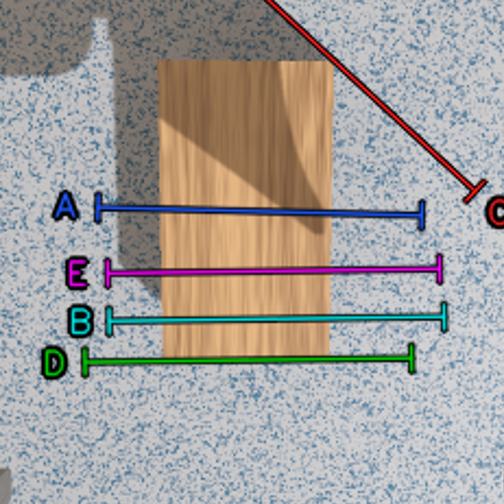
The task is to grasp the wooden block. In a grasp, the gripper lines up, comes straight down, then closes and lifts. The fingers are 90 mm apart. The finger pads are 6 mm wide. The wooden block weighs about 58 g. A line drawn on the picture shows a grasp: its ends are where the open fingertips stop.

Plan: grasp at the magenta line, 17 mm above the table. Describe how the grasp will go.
It's held firmly, and lifts cleanly.
